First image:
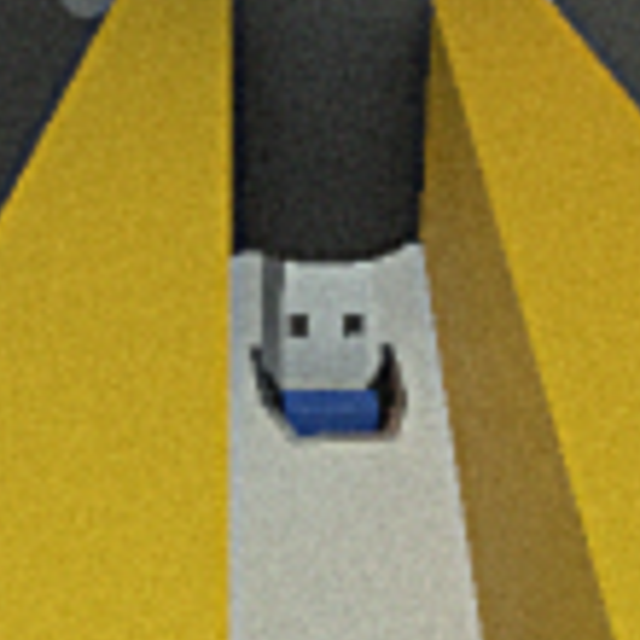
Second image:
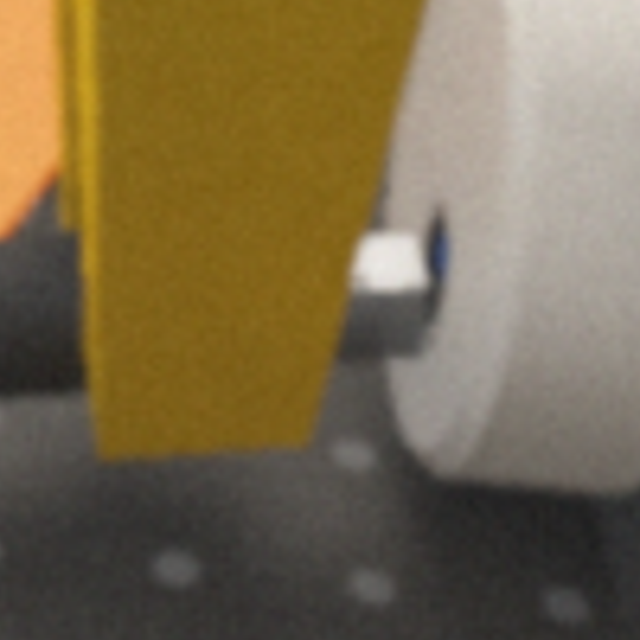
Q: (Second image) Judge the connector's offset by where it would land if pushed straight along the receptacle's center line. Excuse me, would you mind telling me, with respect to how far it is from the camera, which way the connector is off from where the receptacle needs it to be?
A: Too far from the camera
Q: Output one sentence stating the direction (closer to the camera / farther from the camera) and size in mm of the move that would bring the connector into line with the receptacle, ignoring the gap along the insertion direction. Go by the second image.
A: Move it 1.0 mm closer to the camera.
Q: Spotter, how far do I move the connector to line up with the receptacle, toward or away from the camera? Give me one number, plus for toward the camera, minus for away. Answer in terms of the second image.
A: +1.0 mm
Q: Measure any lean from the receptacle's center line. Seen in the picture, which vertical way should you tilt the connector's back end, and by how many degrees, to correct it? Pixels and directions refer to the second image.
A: Up, 9°
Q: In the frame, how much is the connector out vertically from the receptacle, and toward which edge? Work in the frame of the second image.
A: 2.2 mm, toward the bottom edge
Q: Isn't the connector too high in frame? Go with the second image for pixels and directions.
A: No
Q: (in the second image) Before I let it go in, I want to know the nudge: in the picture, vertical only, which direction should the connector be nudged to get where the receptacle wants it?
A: Up
